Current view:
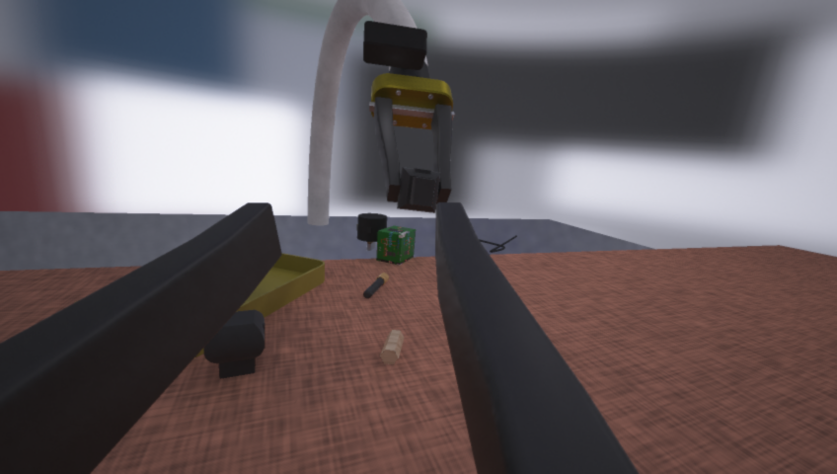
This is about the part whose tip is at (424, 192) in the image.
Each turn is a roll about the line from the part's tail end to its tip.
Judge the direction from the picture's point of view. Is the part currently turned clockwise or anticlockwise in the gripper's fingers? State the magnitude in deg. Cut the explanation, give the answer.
Clockwise, 3°
